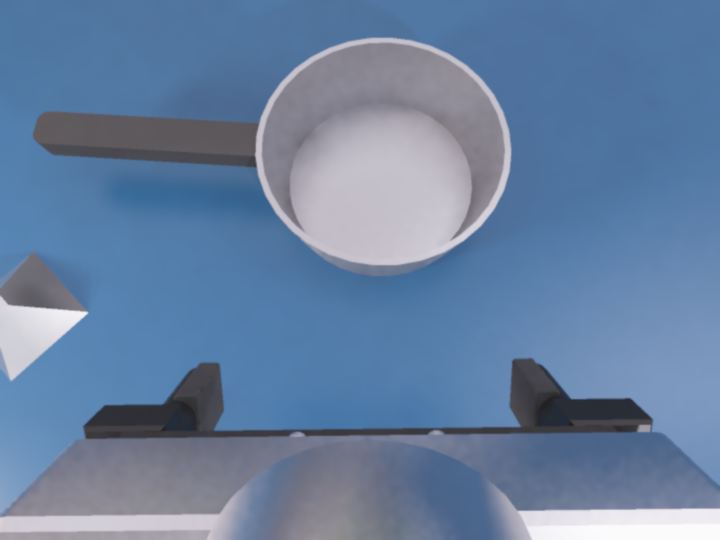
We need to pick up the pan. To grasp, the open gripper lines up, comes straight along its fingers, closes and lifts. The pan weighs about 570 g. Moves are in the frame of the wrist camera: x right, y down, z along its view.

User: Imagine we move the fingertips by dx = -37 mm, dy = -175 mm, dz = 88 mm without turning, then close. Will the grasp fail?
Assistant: Yes
